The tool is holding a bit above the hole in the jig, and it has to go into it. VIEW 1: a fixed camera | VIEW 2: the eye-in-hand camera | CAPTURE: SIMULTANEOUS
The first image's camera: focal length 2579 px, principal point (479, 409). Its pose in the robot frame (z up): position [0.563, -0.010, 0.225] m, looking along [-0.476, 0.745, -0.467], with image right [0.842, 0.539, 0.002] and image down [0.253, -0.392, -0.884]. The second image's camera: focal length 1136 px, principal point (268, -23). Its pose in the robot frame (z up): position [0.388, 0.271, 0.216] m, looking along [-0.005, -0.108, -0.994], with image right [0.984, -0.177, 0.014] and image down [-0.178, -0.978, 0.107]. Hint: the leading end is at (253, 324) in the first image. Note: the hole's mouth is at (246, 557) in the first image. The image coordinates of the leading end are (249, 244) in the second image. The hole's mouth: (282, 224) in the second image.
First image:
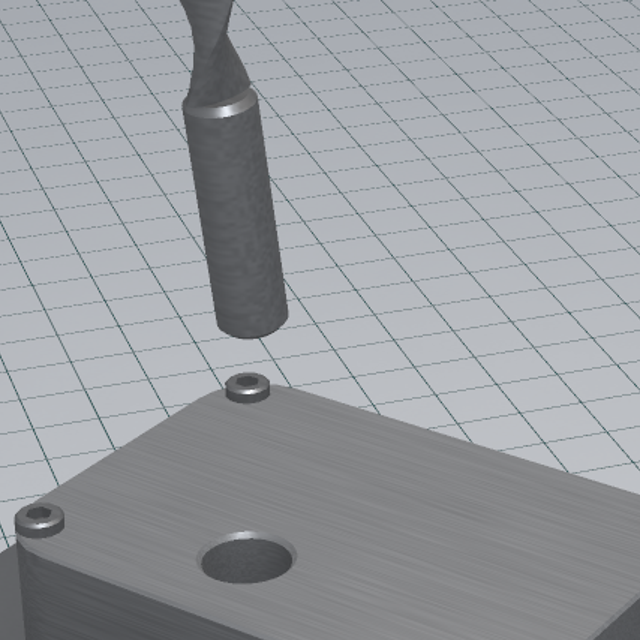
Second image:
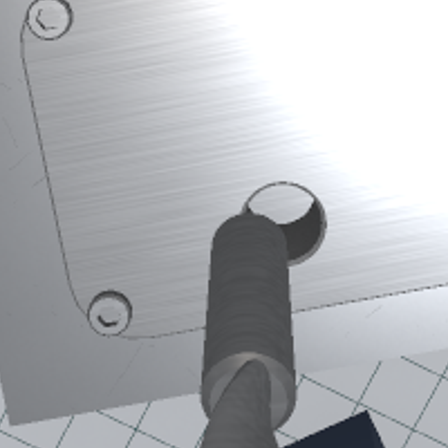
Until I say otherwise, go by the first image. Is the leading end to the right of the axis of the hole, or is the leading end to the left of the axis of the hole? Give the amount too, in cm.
Right, 0.22 cm

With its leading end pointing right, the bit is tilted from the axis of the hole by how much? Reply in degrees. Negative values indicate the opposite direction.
5

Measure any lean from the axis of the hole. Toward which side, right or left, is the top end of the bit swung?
left

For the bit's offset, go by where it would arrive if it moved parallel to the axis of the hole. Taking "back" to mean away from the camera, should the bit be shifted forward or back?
forward

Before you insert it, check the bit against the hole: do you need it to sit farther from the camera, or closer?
Closer

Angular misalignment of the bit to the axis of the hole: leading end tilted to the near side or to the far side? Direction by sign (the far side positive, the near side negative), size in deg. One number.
5
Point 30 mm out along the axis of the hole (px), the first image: (236, 351)
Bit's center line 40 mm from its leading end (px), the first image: (210, 38)
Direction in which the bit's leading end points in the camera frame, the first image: [0.08, 0.83, 0.54]
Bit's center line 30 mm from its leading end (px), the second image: (248, 385)
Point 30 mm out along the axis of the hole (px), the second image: (289, 303)
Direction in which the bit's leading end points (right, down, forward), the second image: [-0.02, -0.23, 0.97]
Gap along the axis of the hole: 2.95 cm
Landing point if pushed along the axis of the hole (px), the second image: (249, 177)
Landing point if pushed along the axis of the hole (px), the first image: (262, 523)

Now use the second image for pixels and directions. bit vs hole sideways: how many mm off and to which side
4.6 mm, left

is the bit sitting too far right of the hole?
no
